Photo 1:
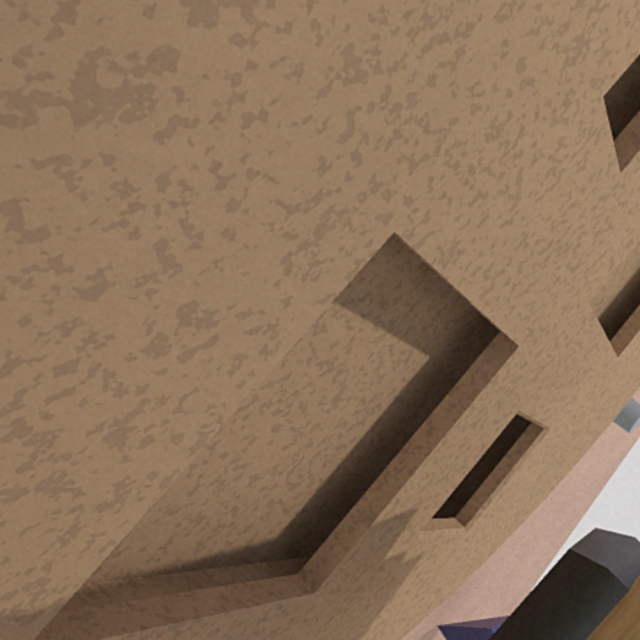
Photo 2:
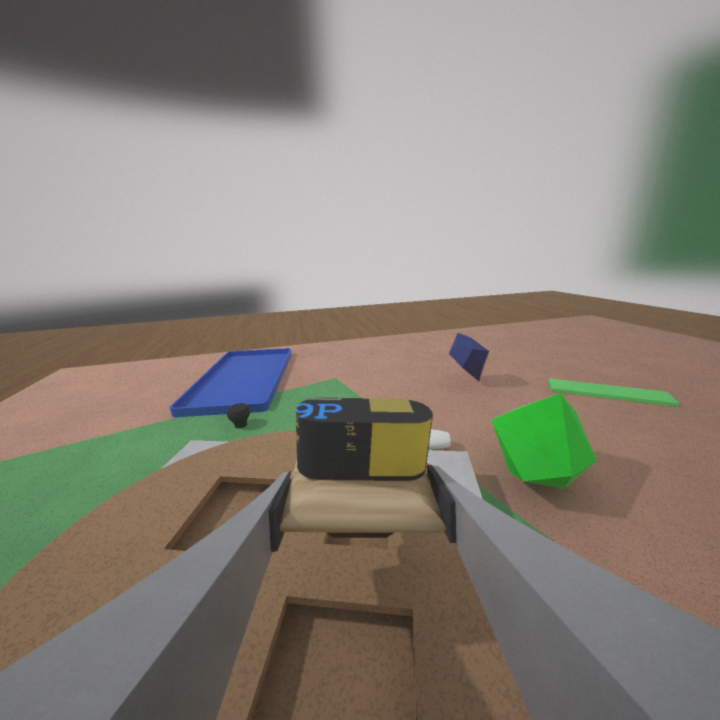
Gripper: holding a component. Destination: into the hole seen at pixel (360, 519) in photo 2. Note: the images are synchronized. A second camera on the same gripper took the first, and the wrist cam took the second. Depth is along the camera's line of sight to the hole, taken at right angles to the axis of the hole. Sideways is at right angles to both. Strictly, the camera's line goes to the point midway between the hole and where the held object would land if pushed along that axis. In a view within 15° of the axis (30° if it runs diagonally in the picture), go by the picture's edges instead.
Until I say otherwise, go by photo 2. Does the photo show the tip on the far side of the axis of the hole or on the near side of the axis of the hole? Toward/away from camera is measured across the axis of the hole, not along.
Near side
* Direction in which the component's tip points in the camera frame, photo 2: [-0.04, 0.95, 0.31]
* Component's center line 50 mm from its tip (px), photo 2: (364, 416)
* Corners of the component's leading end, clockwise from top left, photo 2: (335, 499), (380, 500), (385, 538), (333, 538)
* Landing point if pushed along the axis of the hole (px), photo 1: (444, 485)
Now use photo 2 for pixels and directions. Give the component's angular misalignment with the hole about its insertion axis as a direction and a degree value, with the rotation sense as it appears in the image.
anticlockwise 8.7 deg
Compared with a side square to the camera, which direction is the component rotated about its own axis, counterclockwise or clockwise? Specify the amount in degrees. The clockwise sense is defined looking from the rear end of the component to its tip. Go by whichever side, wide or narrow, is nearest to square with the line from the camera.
Counterclockwise, 4.2 deg
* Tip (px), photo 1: (545, 579)
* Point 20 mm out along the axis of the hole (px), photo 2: (358, 489)
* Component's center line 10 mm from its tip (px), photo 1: (584, 621)
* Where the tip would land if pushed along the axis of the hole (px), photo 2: (361, 561)
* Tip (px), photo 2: (358, 517)
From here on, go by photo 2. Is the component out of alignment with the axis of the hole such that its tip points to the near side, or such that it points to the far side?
Near side
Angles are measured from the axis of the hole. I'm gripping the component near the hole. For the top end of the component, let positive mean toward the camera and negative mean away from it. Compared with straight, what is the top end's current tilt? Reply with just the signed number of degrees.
-1.7
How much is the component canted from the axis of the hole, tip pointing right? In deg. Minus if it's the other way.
-4.5
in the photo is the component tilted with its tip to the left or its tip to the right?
left
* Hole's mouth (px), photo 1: (490, 477)
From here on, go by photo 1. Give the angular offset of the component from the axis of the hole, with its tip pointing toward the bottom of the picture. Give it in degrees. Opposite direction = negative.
-3.7
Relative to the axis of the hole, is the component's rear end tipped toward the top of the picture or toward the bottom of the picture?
Down
